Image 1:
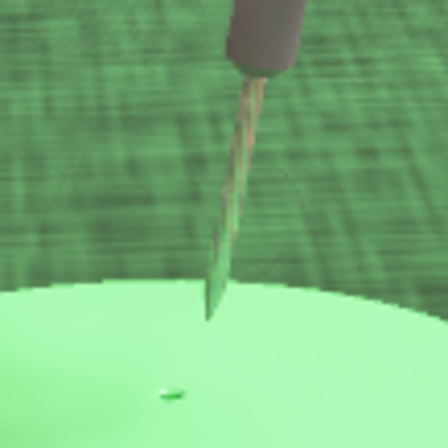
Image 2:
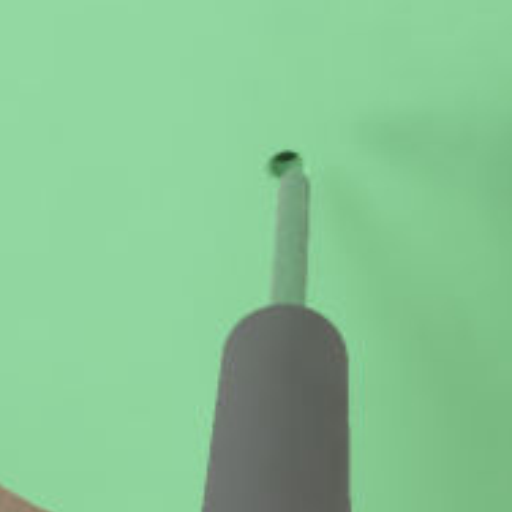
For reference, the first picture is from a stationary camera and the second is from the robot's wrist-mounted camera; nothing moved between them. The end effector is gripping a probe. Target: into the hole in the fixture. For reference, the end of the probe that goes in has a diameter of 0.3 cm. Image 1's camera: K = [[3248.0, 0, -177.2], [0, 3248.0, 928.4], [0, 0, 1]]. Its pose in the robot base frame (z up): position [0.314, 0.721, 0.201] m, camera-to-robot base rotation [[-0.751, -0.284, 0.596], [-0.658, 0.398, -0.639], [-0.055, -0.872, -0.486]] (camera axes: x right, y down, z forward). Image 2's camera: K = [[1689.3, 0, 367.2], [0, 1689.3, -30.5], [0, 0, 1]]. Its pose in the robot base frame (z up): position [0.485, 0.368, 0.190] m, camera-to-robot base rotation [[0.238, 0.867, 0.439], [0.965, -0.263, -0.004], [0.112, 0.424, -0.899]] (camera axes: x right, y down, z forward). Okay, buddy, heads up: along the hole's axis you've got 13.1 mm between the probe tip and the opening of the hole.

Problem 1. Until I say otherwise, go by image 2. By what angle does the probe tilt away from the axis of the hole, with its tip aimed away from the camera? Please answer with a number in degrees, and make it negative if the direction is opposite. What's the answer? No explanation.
10
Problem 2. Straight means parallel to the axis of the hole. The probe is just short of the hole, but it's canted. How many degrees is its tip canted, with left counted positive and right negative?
-4°
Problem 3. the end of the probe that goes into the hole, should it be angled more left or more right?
left
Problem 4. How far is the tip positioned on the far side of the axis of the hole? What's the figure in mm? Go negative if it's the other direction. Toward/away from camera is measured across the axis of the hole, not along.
-8.2
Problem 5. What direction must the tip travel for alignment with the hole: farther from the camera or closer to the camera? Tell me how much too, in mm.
Farther, 8.2 mm
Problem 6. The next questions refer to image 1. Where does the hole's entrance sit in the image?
(170, 394)
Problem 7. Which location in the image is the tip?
(207, 321)
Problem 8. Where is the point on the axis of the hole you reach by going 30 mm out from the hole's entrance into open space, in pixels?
(169, 192)
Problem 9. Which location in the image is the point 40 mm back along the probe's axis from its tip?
(261, 47)
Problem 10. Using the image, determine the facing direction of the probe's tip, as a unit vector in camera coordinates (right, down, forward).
[-0.12, 0.82, 0.56]
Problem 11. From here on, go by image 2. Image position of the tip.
(295, 167)
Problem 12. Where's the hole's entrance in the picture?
(287, 168)
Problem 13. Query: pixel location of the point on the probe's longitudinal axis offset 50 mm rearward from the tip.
(280, 441)
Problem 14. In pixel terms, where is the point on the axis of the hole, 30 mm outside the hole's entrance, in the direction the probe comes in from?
(310, 343)
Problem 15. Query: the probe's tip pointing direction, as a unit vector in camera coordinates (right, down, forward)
[-0.02, -0.27, 0.96]
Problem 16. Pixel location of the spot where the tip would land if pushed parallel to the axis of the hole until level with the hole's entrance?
(286, 101)
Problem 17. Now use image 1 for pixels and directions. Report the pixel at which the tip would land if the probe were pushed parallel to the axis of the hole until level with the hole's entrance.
(207, 408)
